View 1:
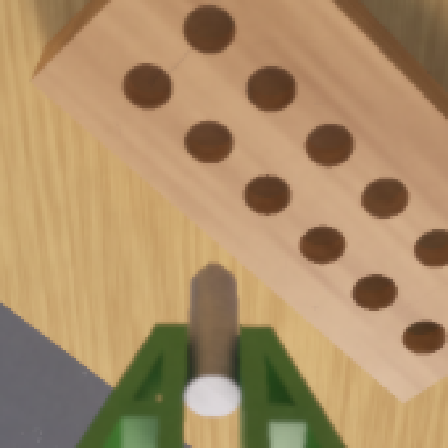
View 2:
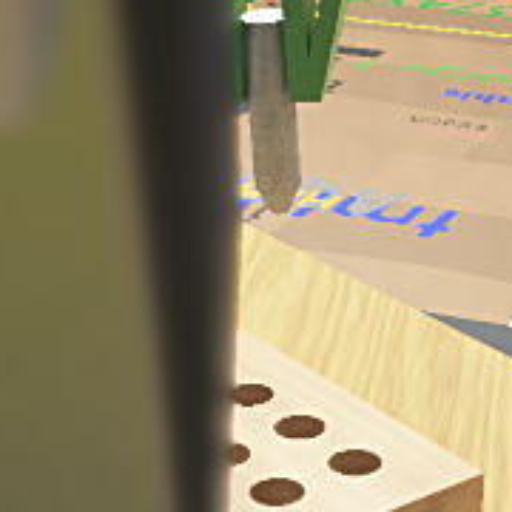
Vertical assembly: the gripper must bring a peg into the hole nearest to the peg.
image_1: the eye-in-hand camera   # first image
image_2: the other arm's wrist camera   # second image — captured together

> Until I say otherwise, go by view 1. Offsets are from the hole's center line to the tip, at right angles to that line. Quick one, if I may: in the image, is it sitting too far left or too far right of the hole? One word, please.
right

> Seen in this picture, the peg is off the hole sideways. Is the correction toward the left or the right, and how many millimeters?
Toward the left, 2.9 mm

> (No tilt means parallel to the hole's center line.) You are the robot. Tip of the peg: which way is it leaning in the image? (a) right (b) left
b

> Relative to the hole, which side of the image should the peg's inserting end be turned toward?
Right

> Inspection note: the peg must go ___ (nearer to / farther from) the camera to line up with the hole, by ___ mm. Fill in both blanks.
Nearer to, 1.9 mm

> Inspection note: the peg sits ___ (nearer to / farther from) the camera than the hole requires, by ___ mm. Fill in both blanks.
Farther from, 1.9 mm
